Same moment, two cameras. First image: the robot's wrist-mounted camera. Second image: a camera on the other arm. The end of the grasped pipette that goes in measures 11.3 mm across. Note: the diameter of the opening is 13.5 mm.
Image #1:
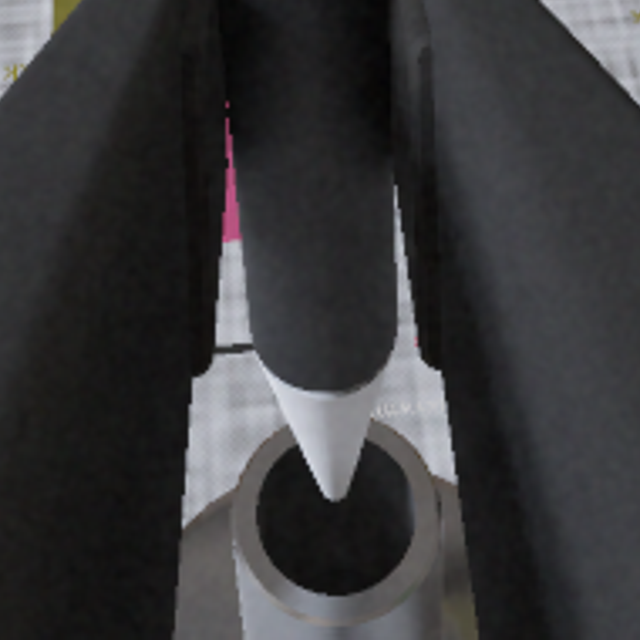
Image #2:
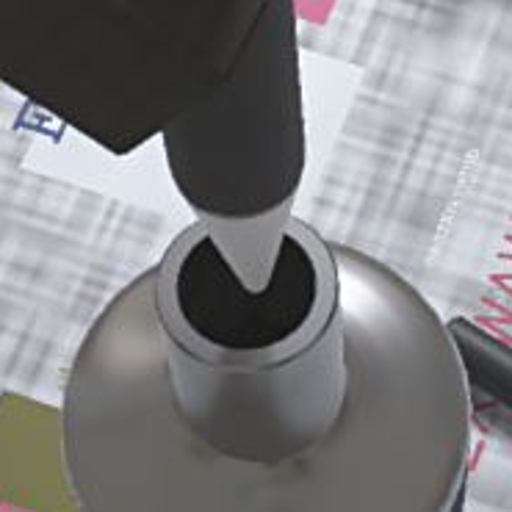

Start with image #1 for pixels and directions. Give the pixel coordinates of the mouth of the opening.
(335, 511)
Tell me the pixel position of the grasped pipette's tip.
(334, 486)
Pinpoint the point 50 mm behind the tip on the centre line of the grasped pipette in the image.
(308, 93)
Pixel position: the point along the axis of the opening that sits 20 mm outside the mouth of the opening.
(326, 371)
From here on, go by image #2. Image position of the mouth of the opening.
(246, 285)
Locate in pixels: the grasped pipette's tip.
(255, 281)
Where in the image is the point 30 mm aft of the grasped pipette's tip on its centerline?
(230, 111)
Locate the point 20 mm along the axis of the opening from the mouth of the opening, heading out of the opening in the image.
(231, 181)
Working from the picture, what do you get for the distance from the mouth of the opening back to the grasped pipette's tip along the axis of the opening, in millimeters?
2 mm
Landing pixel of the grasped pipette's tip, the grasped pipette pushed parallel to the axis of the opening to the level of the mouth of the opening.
(256, 289)
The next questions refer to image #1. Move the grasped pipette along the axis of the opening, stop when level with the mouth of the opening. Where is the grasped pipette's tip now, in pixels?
(335, 498)
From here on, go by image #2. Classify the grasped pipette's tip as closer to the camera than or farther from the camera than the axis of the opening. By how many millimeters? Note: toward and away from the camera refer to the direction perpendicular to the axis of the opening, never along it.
closer, 1 mm
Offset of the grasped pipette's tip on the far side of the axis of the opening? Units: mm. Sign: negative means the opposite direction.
-1
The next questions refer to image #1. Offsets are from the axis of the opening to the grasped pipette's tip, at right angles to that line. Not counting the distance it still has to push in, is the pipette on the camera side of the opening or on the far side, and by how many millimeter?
On the far side, 1 mm.
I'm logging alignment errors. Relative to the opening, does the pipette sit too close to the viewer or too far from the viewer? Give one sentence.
It sits too far from the viewer.
